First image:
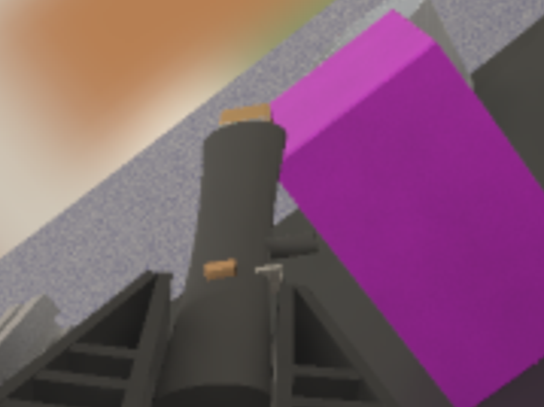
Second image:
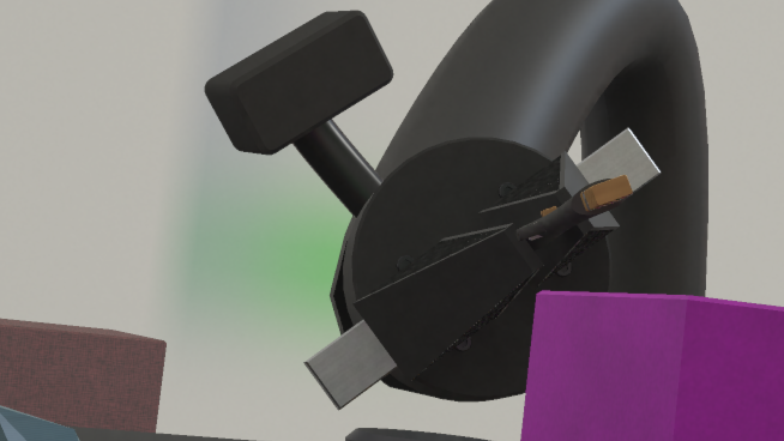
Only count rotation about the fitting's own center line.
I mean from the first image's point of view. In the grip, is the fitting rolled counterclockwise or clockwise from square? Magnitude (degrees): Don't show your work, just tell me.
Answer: 16° counterclockwise

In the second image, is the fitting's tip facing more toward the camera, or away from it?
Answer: Toward

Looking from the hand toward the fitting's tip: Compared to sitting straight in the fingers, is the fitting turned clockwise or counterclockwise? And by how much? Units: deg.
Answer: 16° counterclockwise

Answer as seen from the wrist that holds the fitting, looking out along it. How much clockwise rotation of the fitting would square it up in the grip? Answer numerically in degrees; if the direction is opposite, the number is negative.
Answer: 16

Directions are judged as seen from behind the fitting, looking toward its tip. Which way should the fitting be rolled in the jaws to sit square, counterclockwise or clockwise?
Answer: Clockwise
